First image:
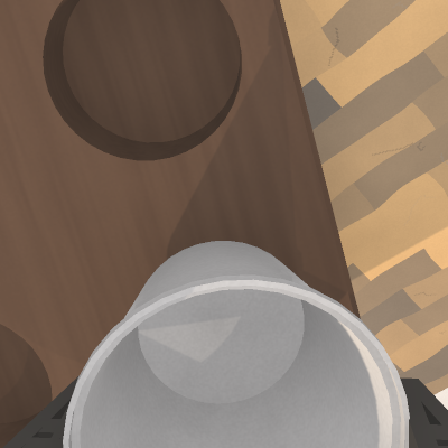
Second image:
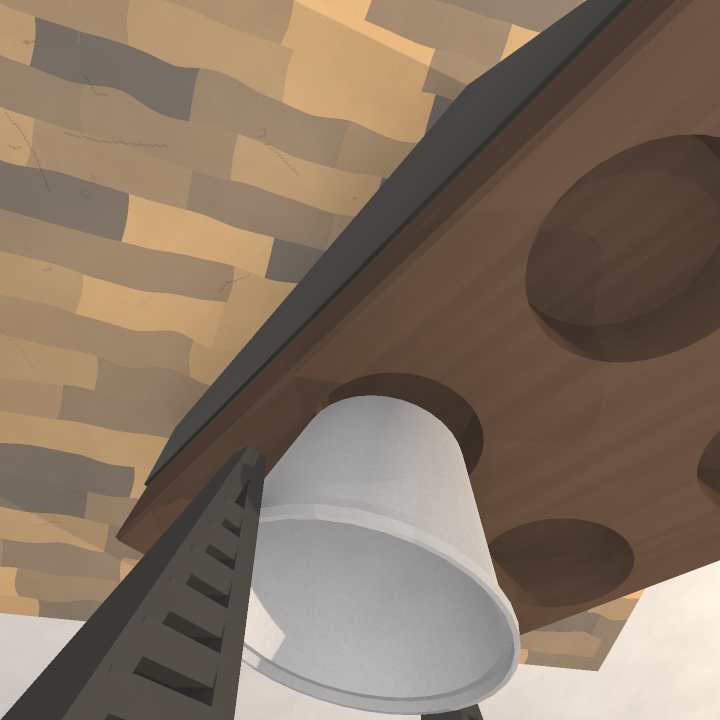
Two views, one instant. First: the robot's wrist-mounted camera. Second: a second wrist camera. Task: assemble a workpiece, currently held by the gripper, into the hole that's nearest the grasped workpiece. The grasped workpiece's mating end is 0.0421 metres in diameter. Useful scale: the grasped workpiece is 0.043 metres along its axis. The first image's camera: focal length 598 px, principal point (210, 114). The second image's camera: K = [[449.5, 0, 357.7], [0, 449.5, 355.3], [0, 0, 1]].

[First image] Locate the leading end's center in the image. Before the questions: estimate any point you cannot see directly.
(221, 324)
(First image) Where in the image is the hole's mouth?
(223, 331)
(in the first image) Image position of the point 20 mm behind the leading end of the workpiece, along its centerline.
(228, 370)
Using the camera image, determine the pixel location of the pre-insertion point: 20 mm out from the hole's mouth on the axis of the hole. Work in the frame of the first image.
(223, 382)
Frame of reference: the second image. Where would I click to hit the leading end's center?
(380, 462)
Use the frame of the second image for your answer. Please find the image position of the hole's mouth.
(394, 443)
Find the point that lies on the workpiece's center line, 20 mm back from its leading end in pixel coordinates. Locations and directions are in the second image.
(367, 525)
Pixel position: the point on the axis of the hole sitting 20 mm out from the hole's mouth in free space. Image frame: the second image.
(392, 505)
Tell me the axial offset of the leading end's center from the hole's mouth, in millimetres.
4.2
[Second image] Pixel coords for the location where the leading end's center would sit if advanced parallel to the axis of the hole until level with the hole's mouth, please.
(381, 450)
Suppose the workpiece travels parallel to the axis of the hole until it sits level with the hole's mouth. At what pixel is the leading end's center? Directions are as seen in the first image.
(221, 315)
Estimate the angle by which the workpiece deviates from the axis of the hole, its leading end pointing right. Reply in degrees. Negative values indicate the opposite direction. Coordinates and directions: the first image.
-4
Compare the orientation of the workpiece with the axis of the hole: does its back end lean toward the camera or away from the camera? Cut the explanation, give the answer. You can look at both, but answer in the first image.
toward
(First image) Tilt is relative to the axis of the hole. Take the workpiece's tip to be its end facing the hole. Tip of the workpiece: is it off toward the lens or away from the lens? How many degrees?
Away from the lens, 4°
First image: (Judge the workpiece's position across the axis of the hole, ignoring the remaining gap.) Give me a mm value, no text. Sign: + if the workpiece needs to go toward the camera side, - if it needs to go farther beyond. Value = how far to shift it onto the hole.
-4.4
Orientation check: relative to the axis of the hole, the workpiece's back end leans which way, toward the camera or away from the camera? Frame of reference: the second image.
toward
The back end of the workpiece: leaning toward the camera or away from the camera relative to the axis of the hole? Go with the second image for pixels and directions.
toward
